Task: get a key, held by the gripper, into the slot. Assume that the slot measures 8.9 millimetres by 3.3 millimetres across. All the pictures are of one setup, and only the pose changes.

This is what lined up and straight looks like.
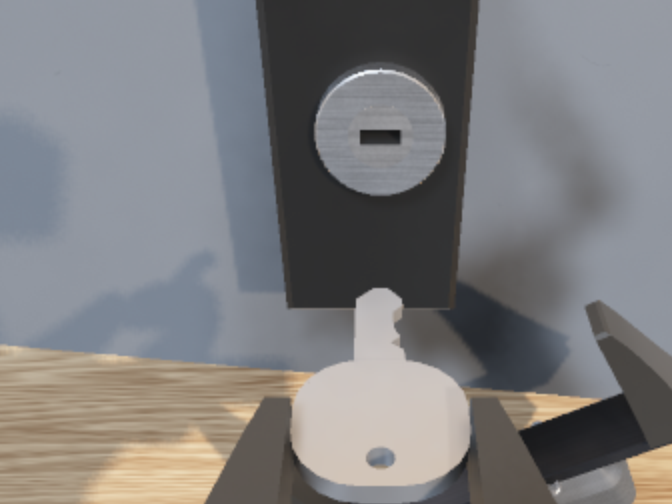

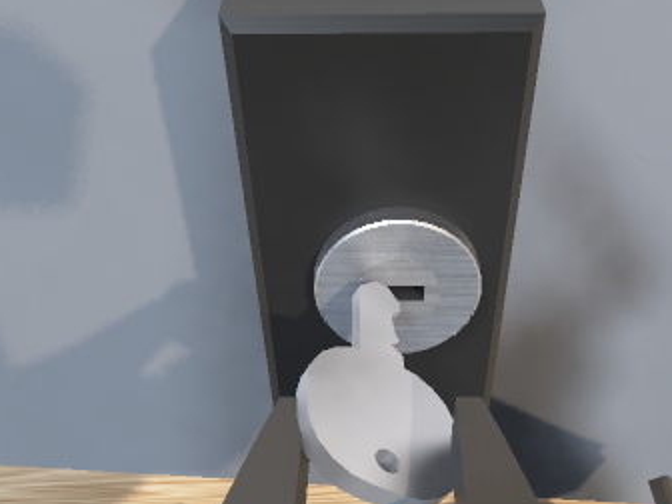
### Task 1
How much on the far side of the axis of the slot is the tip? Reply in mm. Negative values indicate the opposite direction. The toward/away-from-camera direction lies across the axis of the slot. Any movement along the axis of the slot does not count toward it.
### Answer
-1.6

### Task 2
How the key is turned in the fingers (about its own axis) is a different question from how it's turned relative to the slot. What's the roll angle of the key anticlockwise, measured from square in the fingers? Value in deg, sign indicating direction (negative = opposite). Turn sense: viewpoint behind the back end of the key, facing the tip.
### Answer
-31

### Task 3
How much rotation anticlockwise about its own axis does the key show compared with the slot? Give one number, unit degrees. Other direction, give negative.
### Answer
-31

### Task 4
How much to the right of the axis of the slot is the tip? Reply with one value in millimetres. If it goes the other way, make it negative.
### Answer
-3.4

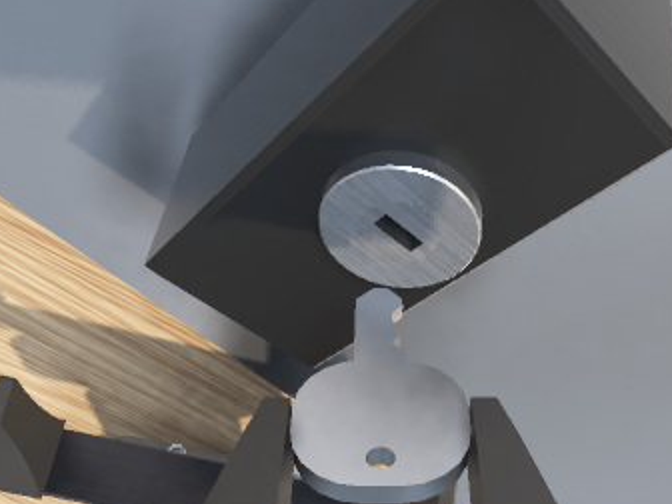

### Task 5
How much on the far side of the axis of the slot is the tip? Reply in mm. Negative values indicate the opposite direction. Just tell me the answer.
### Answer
2.7

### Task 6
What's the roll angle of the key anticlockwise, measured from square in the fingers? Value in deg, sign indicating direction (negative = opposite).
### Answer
0

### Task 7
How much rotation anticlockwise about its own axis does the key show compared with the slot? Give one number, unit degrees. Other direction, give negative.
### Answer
43

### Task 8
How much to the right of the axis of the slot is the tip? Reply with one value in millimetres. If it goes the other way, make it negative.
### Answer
-1.3

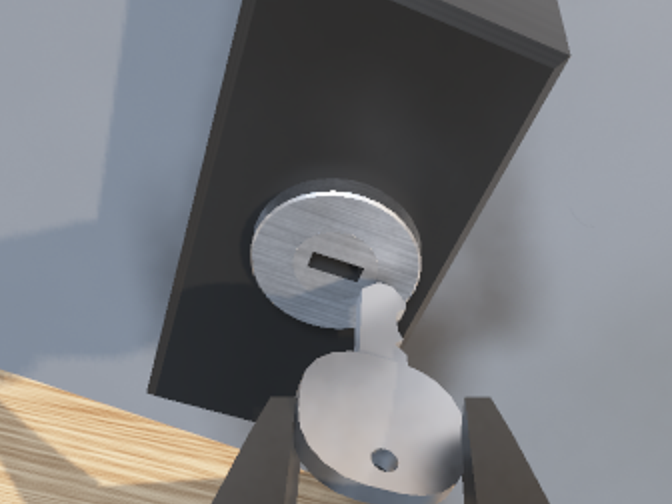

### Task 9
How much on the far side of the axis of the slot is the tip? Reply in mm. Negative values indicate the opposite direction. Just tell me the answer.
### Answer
2.7

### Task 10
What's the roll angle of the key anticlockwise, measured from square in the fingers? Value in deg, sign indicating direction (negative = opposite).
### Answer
-21

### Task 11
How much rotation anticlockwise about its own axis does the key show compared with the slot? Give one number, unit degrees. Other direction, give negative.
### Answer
0

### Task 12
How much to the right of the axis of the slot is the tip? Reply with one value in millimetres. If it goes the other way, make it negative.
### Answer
8.1

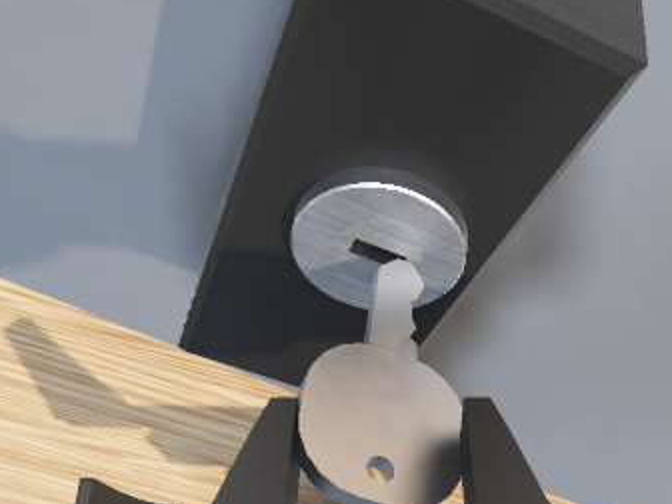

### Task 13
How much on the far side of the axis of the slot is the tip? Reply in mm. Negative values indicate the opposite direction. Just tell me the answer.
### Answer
1.5

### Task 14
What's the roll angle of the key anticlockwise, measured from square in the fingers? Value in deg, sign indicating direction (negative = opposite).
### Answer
-22

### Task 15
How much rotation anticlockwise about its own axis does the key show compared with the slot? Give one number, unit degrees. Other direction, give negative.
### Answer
0

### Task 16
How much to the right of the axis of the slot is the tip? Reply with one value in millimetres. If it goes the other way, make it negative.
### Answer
4.1

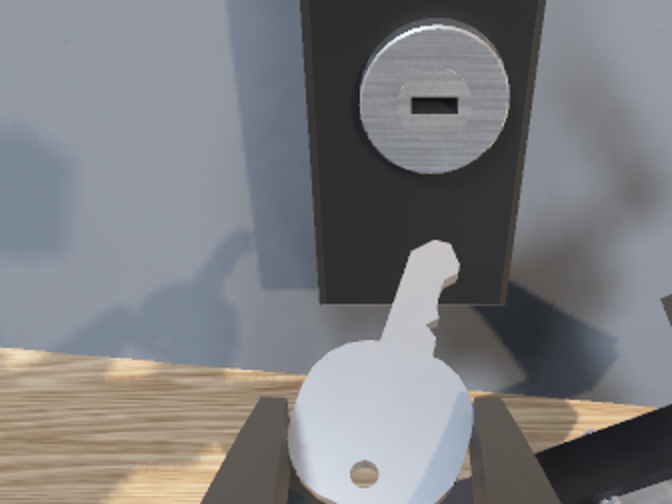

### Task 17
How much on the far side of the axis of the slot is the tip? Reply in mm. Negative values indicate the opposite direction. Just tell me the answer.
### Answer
2.5

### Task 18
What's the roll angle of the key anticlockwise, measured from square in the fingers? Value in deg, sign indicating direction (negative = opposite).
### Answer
0

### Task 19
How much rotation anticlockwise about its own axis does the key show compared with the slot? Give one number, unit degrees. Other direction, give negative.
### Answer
-4

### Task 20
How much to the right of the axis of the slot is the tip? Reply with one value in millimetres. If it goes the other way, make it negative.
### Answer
-1.1

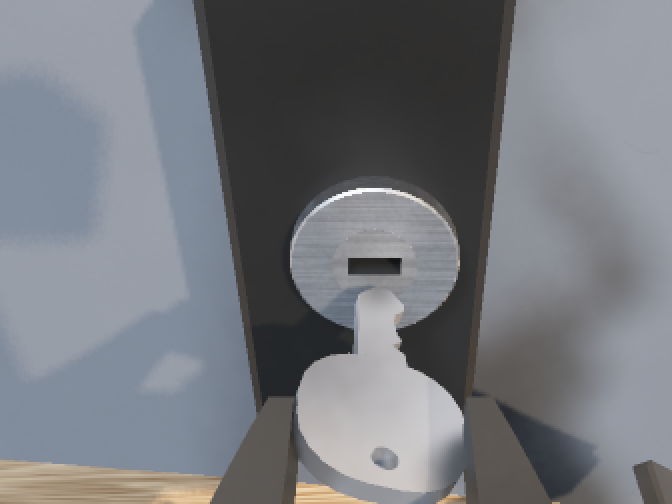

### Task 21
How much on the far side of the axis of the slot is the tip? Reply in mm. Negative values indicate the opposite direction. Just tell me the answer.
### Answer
3.9

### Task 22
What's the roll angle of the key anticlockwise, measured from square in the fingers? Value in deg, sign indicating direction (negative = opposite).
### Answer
-19

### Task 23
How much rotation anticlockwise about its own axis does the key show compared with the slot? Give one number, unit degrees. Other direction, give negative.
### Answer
-19

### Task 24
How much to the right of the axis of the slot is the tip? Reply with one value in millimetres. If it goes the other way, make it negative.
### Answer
1.0

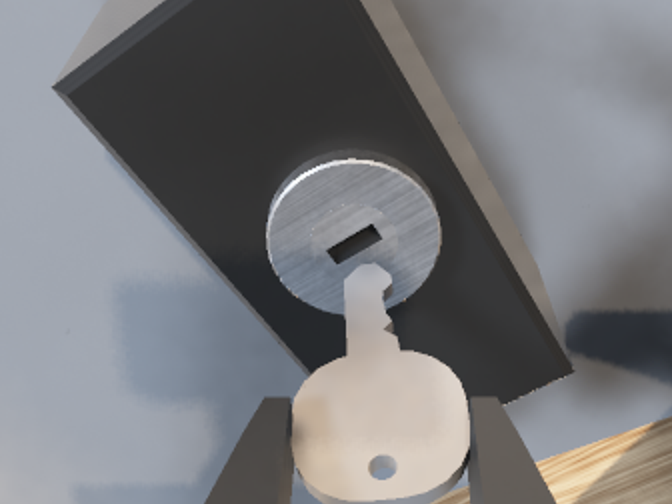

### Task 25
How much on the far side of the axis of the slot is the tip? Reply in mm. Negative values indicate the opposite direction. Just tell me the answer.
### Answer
3.4

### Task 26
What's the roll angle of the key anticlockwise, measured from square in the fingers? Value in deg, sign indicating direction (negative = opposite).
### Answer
5

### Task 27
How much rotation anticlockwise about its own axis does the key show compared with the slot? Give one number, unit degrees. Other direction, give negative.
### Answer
-26

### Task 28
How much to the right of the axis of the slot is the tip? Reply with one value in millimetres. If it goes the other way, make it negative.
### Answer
2.1
